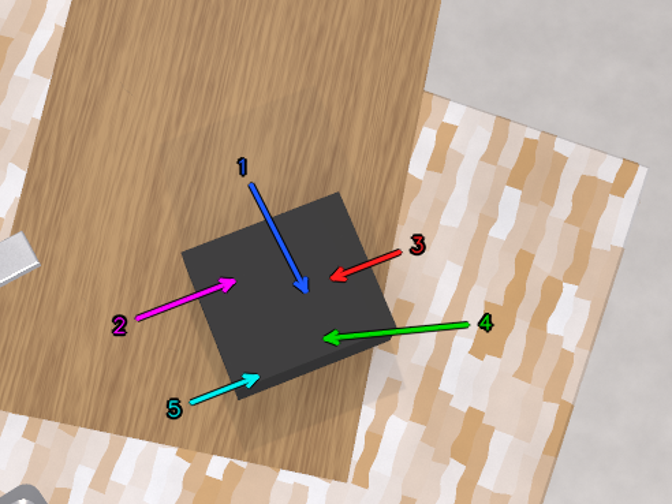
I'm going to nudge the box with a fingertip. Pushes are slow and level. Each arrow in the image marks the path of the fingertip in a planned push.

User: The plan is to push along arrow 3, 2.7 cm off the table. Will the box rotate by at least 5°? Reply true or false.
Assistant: false
